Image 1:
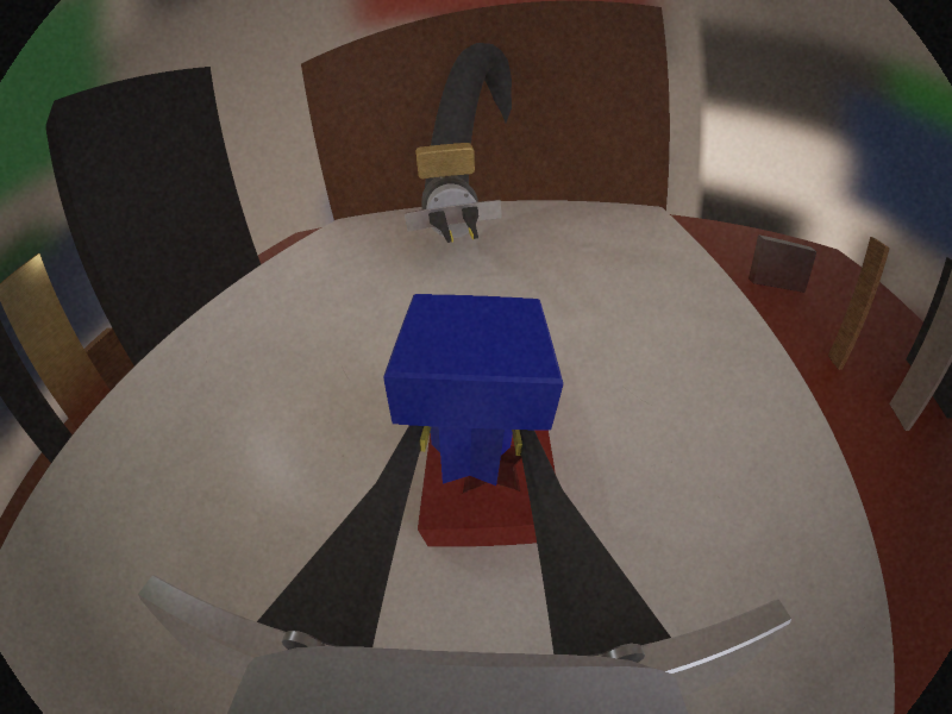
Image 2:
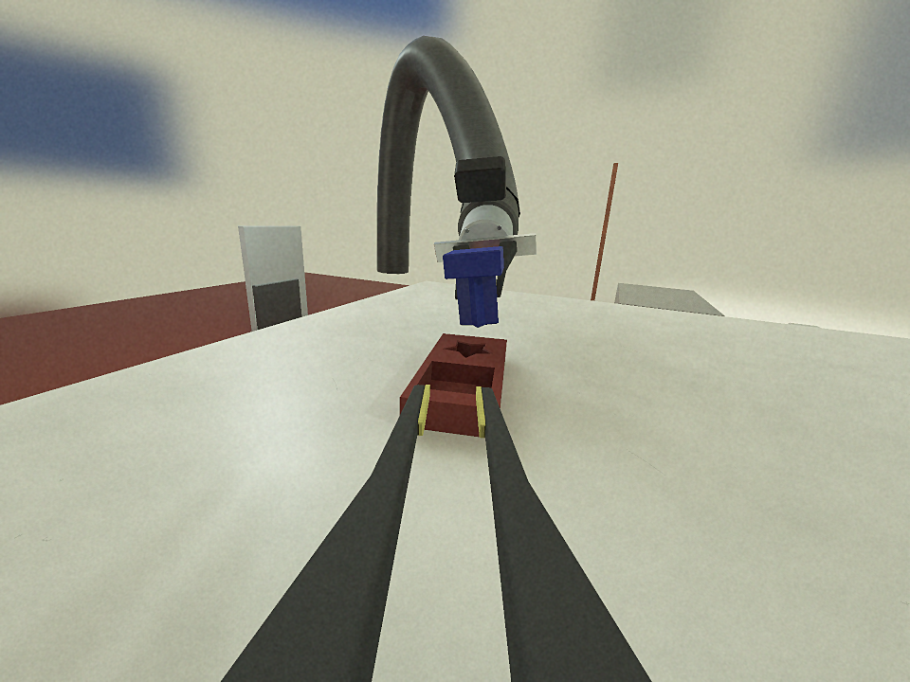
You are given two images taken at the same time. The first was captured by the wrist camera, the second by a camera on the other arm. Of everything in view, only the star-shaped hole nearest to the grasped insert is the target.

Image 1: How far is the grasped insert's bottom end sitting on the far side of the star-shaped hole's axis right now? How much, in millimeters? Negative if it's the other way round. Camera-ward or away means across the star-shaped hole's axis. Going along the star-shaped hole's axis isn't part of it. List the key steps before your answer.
Image 1: leading end at (470, 457), star-shaped hole at (489, 460)
Image 2: leading end at (479, 323), star-shaped hole at (469, 348)
Let g be the gap along the axis, d the offset away from image 1's camera, and s the offset to the right in image 1
s ≈ -8.4 mm
In image 1 it looks 2.3 mm out along the axis: 0.59 g + 0.81 d + 0.03 s = 2.3
In image 2 it looks 23.4 mm out along the axis: 0.94 g - 0.33 d - 0.01 s = 23.4
Solving: g = 20.6 mm, d = -11.9 mm
So: -11.9

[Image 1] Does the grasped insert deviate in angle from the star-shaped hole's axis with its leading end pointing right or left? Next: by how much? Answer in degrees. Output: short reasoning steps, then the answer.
Leading end at (470, 457)
50 mm back along its center line: (474, 363)
If it were straight, that would be at (451, 364)
The difference has a component of 22.0 px right
At about 3.1 px/mm, that's 22.0 / 3.1 = 7.1 mm
Its top leans asin(7.1 / 50) = 8° that way, so its leading end points left
So: Left, 8 deg

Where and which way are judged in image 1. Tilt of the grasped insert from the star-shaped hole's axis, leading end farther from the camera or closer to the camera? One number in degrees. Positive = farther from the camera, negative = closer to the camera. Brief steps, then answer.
If it were straight, the grasped insert would be seen about 37° from end-on
It's seen about 37° from end-on
Its top leans 37 - 37 = 0°
So: 0
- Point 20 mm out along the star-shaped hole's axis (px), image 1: (486, 434)
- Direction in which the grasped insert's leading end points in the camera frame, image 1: [-0.03, 0.78, 0.62]
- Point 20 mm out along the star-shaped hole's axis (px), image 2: (470, 326)
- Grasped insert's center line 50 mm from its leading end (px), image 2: (475, 266)
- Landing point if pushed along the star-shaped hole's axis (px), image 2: (478, 344)
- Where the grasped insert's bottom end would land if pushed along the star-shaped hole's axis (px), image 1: (475, 482)
